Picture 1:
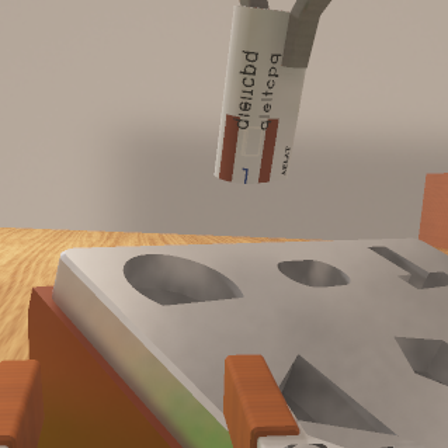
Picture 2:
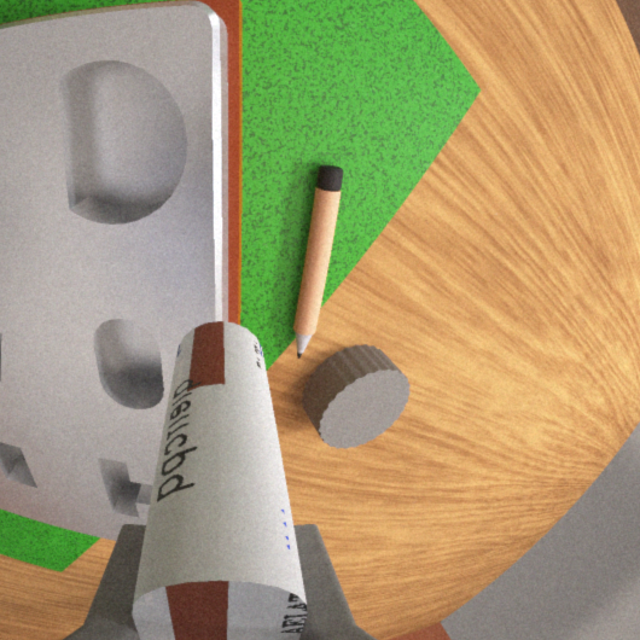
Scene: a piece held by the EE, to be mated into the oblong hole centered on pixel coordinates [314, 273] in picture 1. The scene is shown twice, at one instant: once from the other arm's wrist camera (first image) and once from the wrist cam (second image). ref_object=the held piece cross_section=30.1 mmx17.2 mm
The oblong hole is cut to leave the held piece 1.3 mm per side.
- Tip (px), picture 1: (251, 175)
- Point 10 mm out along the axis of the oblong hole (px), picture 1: (324, 248)
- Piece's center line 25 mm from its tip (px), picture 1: (261, 104)
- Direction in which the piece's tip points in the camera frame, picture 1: [-0.10, 0.89, 0.45]
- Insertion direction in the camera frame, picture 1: [-0.28, 0.84, 0.47]
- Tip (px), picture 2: (219, 387)
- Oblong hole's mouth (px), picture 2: (128, 367)
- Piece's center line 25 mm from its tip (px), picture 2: (219, 472)
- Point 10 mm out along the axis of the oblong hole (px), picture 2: (117, 389)
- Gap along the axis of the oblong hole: 25.0 mm
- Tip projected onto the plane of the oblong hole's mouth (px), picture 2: (233, 323)
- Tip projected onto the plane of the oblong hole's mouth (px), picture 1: (230, 238)

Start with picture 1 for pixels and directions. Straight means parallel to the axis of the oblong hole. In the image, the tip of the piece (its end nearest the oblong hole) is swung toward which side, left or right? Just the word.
right

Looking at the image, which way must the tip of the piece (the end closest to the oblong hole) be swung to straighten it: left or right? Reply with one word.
left

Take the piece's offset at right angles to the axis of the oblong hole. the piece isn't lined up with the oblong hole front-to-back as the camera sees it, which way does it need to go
forward, toward the camera

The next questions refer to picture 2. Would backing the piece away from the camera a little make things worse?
No

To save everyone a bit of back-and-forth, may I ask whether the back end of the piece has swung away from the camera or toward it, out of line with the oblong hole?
Toward
